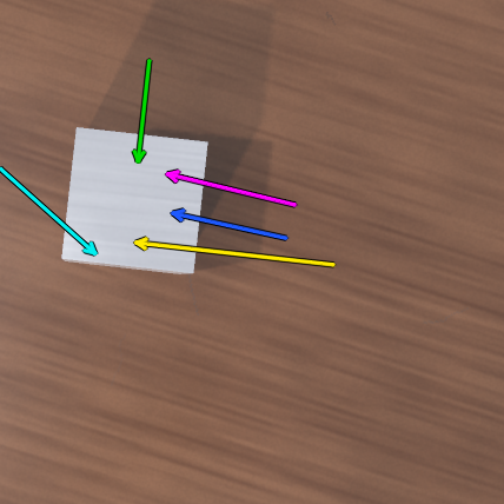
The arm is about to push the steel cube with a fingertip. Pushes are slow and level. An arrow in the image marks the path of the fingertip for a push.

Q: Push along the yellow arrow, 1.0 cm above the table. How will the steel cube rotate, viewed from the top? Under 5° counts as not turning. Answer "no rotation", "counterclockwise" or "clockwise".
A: clockwise
